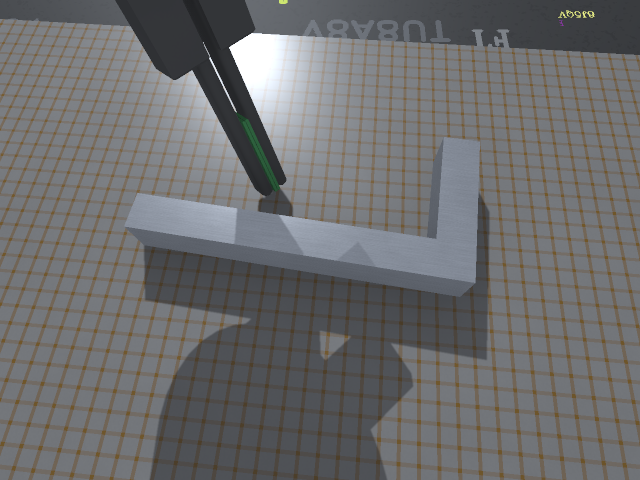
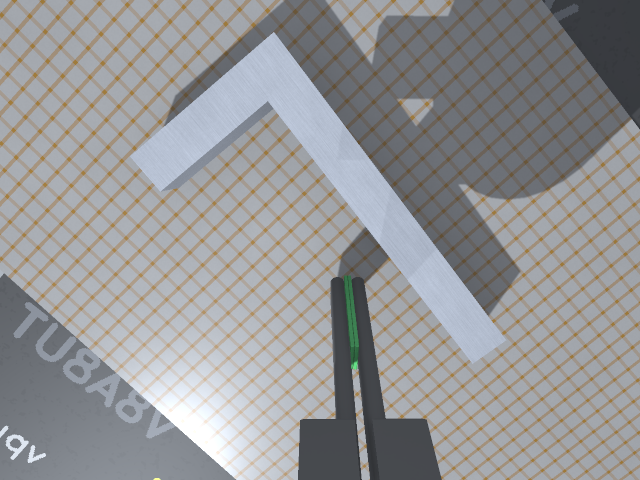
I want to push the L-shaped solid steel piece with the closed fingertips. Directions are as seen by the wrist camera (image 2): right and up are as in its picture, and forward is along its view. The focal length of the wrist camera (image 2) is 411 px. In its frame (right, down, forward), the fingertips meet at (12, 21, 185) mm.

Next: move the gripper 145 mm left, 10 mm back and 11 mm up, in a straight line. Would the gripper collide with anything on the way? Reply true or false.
false
